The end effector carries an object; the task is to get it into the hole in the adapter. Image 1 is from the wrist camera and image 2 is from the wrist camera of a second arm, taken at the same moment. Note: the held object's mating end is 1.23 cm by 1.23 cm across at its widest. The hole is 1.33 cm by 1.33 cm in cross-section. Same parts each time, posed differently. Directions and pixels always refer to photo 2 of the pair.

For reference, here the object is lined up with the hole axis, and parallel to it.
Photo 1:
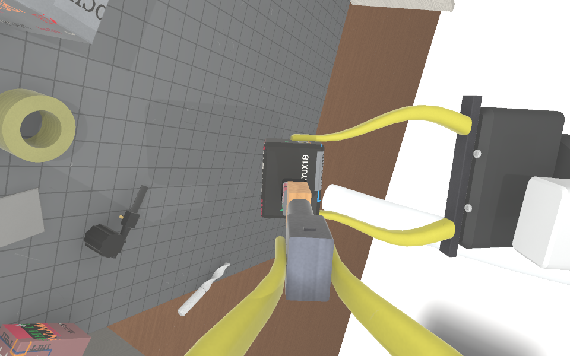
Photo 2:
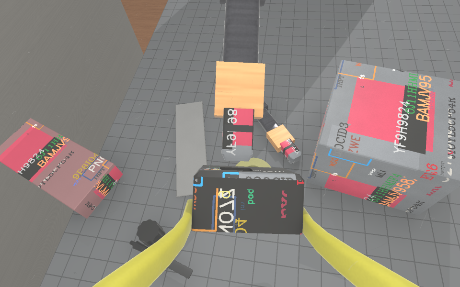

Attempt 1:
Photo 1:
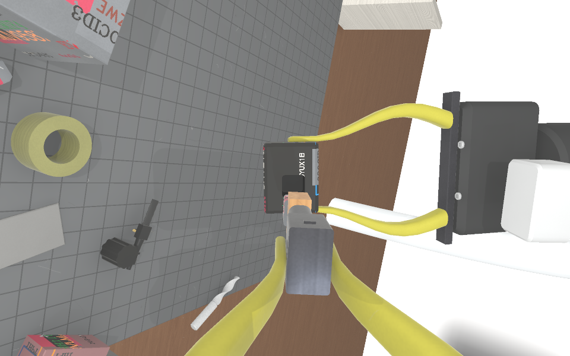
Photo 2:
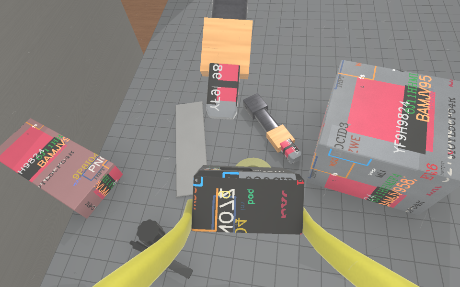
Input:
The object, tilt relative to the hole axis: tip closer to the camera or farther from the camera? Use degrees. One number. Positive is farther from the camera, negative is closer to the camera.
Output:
0
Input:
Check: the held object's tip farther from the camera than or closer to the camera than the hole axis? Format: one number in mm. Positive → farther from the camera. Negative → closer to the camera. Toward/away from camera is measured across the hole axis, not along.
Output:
0
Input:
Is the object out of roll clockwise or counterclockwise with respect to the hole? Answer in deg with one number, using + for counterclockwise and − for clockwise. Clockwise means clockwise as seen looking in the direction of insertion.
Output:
-4
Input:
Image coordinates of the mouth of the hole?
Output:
[235, 168]

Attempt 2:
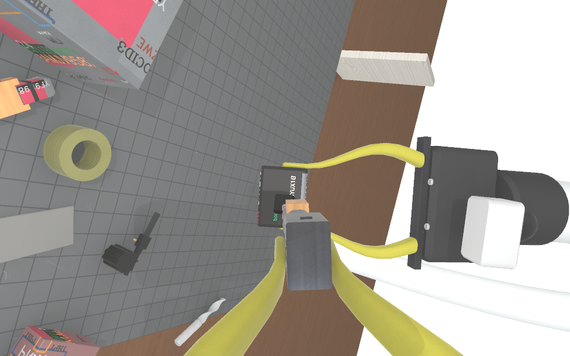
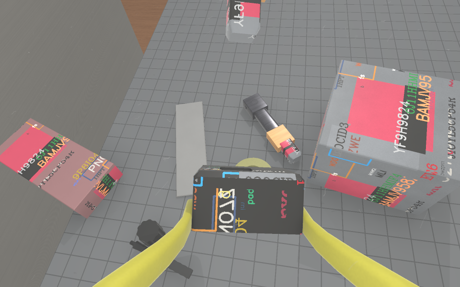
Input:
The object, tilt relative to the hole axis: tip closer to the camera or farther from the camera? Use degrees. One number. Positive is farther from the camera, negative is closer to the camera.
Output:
-1
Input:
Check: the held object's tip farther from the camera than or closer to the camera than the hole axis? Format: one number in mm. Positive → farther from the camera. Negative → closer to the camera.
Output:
-3
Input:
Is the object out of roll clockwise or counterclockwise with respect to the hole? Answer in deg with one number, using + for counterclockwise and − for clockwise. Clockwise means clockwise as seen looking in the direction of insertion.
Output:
+6
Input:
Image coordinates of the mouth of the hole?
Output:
[235, 168]

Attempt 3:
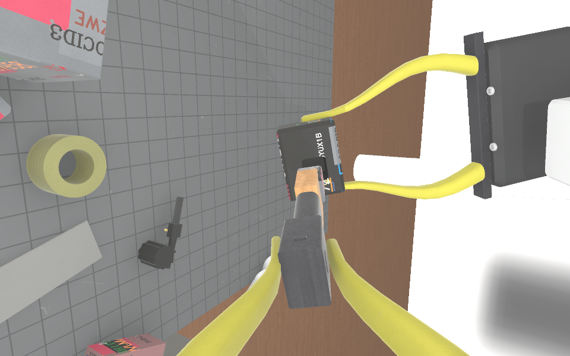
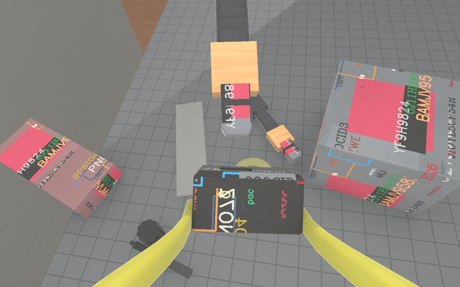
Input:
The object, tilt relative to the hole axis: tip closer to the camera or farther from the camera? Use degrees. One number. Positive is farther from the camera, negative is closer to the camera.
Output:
-5
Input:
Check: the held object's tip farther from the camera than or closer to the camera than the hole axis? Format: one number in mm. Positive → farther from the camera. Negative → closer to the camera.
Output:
+3
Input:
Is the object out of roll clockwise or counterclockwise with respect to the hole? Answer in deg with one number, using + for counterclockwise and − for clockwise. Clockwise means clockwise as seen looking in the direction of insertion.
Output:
-1
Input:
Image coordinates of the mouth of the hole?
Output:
[235, 168]

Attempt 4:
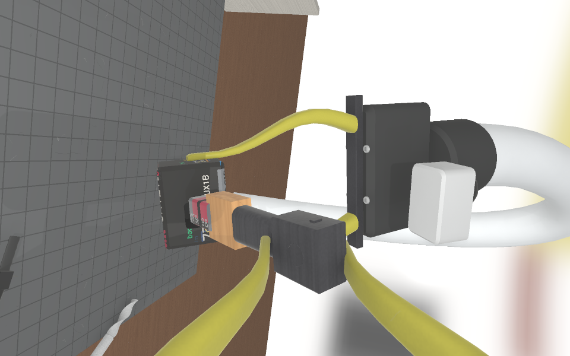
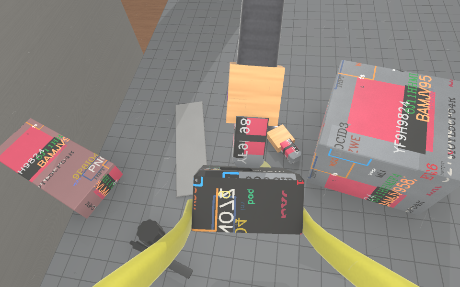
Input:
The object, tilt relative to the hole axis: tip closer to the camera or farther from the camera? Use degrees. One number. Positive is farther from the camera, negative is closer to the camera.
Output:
+20
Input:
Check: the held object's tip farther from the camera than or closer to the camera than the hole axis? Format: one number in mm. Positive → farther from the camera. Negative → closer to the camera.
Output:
0
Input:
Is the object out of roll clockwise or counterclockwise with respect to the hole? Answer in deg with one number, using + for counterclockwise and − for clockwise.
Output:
0
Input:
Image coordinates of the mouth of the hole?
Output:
[235, 168]
